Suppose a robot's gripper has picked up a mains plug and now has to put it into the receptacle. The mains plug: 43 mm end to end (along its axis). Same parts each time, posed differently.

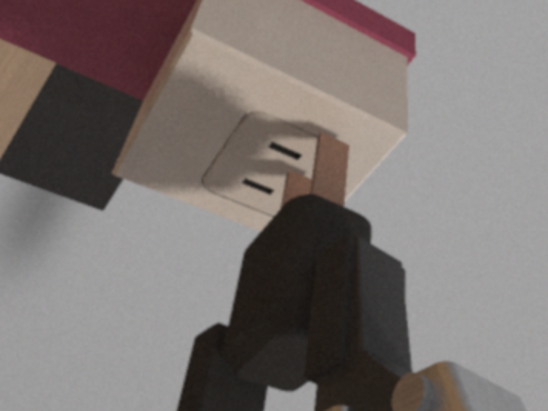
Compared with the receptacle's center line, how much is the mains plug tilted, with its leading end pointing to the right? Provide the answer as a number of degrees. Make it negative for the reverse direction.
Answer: 0
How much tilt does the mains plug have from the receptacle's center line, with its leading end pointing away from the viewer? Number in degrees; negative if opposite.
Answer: 0
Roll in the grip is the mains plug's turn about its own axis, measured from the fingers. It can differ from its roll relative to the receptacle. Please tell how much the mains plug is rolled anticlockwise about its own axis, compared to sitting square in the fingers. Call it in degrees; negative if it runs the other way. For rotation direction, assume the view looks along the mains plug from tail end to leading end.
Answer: 11
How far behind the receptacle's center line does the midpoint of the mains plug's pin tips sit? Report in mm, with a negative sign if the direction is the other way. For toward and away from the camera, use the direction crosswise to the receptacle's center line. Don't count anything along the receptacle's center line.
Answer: -7.7
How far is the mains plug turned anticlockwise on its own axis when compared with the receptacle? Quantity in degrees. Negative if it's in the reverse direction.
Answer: -1
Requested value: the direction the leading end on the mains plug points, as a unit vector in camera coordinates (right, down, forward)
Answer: [0.00, -0.67, 0.75]

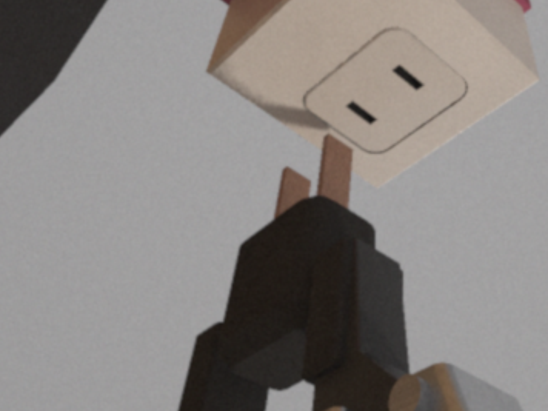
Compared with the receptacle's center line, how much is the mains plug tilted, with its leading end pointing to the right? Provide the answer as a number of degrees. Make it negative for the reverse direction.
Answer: 0
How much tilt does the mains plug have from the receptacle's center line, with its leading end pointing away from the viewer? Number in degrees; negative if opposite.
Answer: 0
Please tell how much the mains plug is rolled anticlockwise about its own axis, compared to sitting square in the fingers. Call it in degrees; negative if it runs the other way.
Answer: 0
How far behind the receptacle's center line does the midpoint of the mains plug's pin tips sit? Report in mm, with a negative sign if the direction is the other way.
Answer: 13.4
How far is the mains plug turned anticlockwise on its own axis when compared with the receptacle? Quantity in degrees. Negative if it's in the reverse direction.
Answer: 1
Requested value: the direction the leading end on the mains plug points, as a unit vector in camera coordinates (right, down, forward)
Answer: [0.00, -0.67, 0.75]

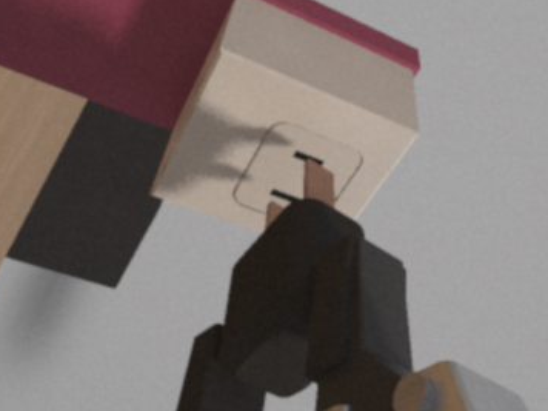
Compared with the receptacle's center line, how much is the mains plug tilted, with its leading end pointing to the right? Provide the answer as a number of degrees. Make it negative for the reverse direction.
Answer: -3
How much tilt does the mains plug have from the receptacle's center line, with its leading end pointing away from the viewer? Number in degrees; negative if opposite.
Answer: 8
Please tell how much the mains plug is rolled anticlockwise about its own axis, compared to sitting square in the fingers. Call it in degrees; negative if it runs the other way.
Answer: 4
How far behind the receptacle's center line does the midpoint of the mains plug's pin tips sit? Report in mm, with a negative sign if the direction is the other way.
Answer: -7.4
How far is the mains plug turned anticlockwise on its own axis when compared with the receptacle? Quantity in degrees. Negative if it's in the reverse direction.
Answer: -11
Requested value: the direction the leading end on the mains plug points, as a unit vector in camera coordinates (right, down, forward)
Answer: [-0.11, -0.48, 0.87]

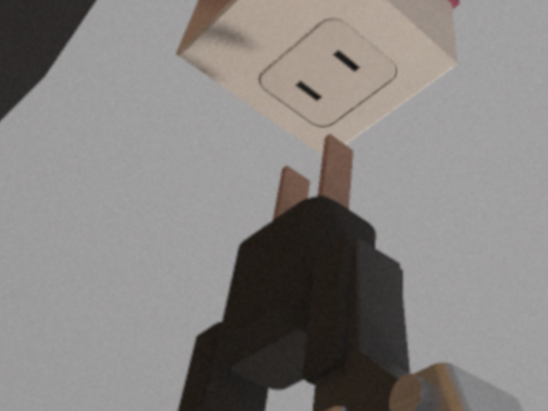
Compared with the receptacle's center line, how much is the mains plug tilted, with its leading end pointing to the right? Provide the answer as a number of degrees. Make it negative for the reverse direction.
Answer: 0
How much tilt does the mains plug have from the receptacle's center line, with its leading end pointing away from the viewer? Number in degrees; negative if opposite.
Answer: 0
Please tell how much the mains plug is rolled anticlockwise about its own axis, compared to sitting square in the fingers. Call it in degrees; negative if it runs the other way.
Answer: -2
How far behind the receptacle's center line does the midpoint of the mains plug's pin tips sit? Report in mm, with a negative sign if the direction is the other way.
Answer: 0.1
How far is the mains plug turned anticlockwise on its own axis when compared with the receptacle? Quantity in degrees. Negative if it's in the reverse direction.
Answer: 0
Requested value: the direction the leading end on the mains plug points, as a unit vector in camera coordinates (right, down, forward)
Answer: [0.00, -0.67, 0.75]

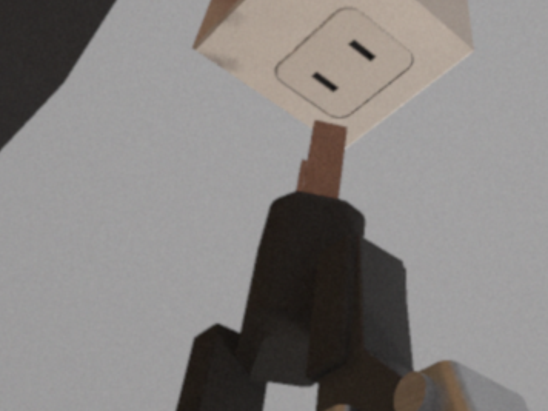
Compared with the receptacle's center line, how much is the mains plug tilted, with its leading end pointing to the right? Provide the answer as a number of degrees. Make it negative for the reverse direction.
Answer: 1
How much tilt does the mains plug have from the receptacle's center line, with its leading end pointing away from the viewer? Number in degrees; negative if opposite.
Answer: -7
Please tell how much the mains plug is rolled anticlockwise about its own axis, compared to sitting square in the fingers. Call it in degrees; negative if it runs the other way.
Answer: 28
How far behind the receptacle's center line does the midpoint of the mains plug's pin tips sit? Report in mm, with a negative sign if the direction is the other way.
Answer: -1.7
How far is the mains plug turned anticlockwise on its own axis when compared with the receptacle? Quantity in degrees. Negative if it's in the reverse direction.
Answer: 28
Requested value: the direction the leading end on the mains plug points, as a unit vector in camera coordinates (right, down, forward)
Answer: [0.04, -0.75, 0.66]

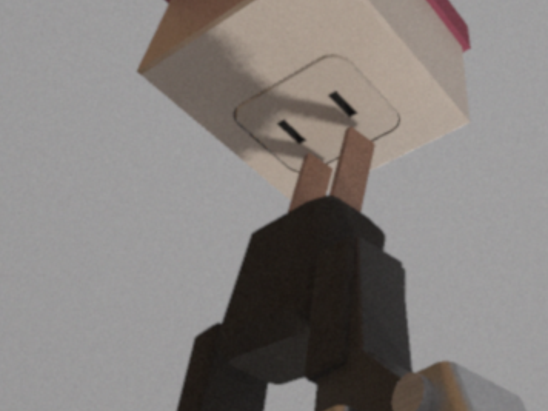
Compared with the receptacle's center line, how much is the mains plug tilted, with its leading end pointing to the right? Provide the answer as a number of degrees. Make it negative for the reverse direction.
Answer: 7
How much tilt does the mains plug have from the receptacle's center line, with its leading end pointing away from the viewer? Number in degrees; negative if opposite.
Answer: -6
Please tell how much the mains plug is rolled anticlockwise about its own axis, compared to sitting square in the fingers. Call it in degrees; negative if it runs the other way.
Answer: 0
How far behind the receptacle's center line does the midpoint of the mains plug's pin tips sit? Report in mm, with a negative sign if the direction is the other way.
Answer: 4.8
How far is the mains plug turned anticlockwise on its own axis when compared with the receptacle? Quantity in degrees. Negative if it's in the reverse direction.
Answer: 11
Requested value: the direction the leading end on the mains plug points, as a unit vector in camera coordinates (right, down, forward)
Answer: [0.13, -0.72, 0.68]

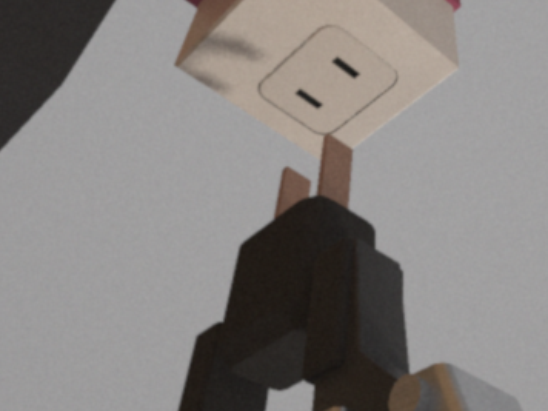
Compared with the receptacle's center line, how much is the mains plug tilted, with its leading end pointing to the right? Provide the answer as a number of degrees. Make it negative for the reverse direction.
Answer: 0
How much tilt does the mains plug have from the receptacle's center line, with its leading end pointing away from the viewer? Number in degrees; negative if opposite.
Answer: 0
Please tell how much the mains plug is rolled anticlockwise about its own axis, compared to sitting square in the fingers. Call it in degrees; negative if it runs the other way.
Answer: 0
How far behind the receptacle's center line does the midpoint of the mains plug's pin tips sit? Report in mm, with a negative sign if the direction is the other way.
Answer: 0.0
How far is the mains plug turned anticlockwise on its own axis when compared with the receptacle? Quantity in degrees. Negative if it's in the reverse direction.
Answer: 0
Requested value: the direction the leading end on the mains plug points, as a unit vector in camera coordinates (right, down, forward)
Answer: [0.00, -0.67, 0.75]
